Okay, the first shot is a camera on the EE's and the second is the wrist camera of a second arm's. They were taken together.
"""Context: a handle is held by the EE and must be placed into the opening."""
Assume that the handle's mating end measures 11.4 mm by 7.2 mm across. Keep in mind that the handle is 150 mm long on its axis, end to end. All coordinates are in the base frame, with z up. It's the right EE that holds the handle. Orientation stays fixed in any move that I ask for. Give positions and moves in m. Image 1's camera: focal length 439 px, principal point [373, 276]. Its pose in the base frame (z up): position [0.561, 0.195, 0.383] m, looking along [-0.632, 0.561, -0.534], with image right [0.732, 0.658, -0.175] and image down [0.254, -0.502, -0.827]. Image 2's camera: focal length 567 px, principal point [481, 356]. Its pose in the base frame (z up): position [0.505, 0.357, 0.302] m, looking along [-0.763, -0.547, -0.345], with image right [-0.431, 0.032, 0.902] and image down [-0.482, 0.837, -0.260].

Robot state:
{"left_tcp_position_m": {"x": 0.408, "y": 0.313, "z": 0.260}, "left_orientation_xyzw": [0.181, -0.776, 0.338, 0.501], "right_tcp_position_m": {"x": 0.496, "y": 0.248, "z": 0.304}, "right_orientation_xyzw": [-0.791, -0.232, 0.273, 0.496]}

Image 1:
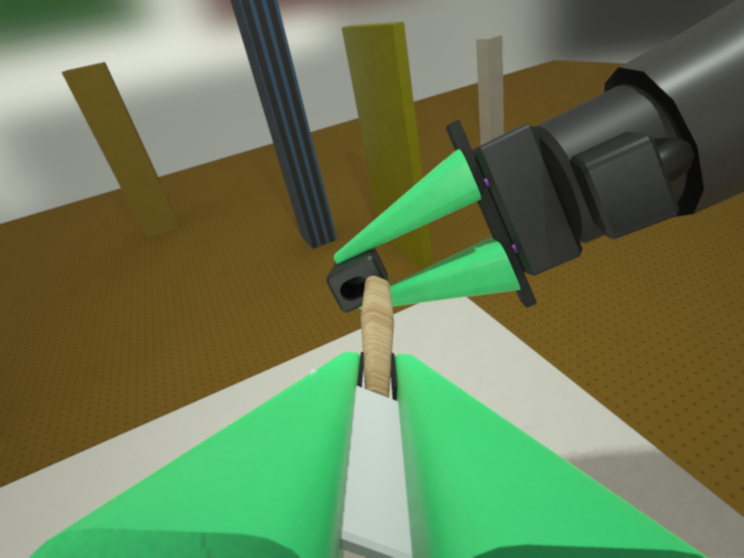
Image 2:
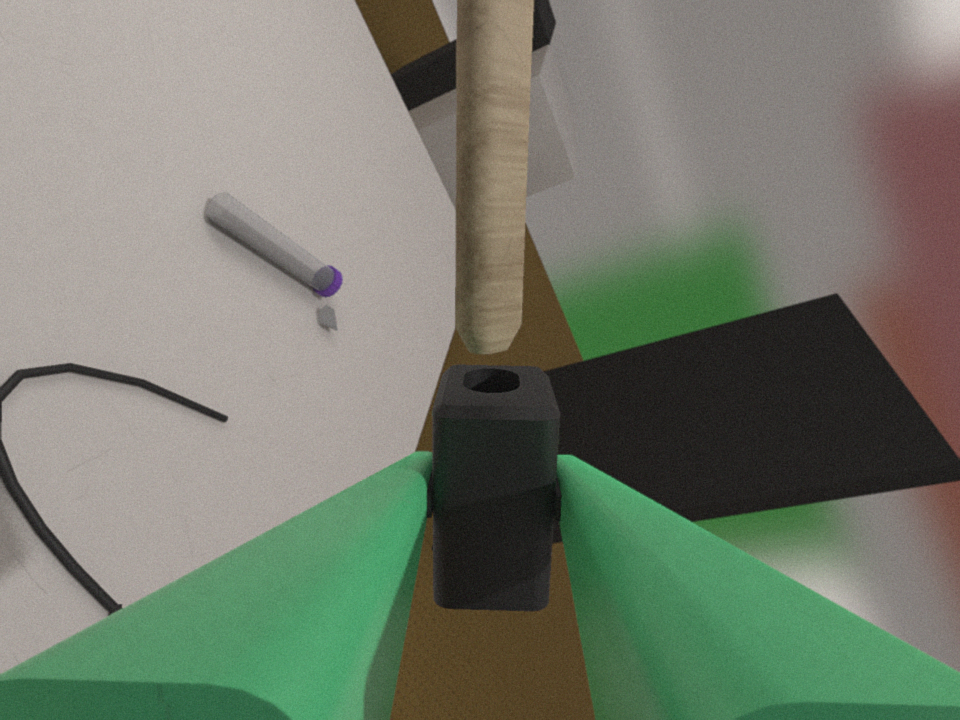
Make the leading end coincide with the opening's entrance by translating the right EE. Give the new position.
{"x": 0.482, "y": 0.245, "z": 0.298}

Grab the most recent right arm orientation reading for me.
[-0.791, -0.232, 0.273, 0.496]
